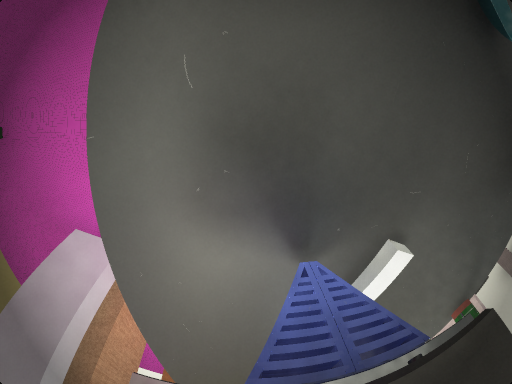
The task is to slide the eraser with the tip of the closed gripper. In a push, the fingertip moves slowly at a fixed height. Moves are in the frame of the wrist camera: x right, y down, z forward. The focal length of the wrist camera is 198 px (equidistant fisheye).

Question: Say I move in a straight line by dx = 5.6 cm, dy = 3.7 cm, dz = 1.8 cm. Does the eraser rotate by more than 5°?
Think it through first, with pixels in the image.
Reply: The push goes from (307, 268) to (368, 297).
In the image, it goes mostly right.
The center of mass is at (377, 277).
The push's line passes below the center of mass.
Pushing right, below the center of mass, turns it counterclockwise.
Answer: Yes.
